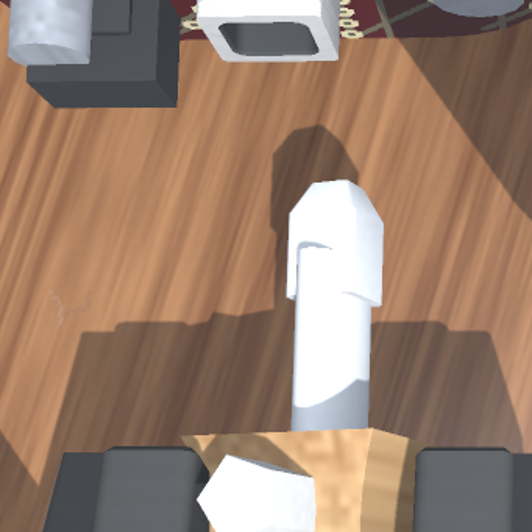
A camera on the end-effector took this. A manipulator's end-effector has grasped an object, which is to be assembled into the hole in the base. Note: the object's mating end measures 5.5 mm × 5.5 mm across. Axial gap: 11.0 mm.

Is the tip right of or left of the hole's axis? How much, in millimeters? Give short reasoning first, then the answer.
Tip at (337, 187), hole at (269, 39)
Gap along the axis ≈ 11.0 mm
Pushed straight in, it lands at (341, 46)
Its miss has a component of 71.7 px right
Scale that way ≈ 13.39 px/mm
Offset = 71.7 / 13.39 = 5.4 mm
Answer: Right, 5.4 mm
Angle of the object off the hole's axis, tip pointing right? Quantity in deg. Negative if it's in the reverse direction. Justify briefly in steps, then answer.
Tip at (337, 187)
20 mm back along its center line: (329, 453)
If it were straight, that would be at (331, 453)
The difference has a component of 2.0 px left
At about 13.84 px/mm, that's 2.0 / 13.84 = 0.1 mm
Its back end leans asin(0.1 / 20) = 0° that way
Answer: 0
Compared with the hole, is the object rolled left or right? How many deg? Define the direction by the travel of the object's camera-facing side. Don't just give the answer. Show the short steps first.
Across its tip, its midline runs from (319, 189) to (356, 185)
Matched to the hole, that would run from (317, 187) to (358, 187)
So it's rolled about 19° left
Answer: Left, 19°
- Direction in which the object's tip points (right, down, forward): [0.01, -0.99, 0.16]
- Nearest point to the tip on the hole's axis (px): (265, 181)
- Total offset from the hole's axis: 5.4 mm
